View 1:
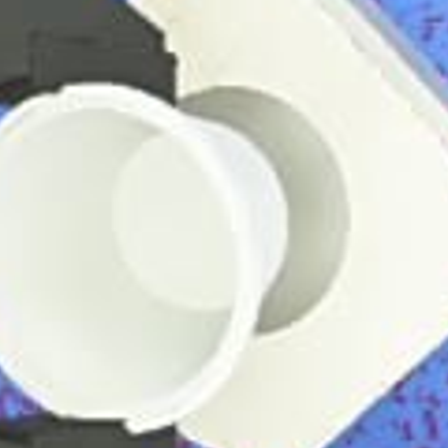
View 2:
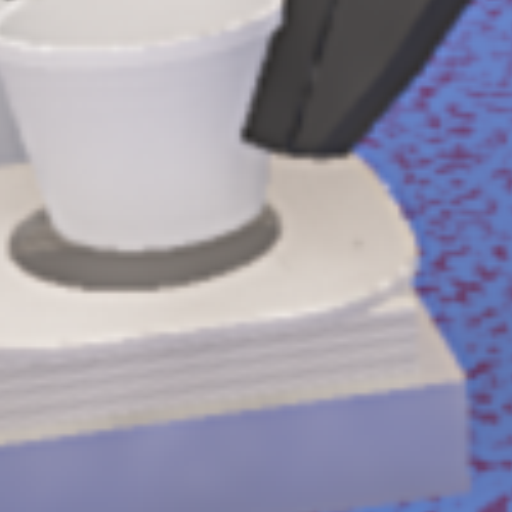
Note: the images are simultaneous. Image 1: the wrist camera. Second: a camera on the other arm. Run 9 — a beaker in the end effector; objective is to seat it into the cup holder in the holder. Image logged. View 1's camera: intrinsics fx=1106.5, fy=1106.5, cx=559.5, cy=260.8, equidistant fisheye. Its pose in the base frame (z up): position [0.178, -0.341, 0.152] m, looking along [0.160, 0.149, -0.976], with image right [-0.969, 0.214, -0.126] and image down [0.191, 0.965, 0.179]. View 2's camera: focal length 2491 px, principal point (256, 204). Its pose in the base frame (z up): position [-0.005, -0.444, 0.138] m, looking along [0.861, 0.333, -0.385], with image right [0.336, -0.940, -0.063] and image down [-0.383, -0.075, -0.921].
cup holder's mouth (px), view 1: (230, 213)
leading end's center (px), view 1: (195, 219)
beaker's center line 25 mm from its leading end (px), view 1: (96, 262)
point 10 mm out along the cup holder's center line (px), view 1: (195, 225)
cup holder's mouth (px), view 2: (144, 234)
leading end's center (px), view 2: (159, 207)
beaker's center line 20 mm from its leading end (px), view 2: (139, 45)
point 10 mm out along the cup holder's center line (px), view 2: (137, 154)
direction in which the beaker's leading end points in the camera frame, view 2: [0.10, 0.92, 0.37]
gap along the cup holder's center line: 0.2 cm
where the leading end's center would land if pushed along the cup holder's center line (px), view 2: (160, 221)
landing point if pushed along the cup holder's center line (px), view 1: (201, 217)
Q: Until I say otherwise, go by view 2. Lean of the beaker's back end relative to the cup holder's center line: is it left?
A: yes
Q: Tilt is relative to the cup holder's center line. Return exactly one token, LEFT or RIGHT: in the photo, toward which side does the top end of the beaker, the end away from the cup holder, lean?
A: LEFT
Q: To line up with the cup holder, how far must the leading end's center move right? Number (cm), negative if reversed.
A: -0.2
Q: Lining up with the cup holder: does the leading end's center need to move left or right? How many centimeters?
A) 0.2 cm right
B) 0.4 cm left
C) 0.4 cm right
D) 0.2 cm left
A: D
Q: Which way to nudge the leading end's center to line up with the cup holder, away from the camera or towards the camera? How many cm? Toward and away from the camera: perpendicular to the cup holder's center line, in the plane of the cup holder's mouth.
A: towards, 0.4 cm
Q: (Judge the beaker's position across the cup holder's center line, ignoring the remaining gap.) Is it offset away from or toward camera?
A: Away
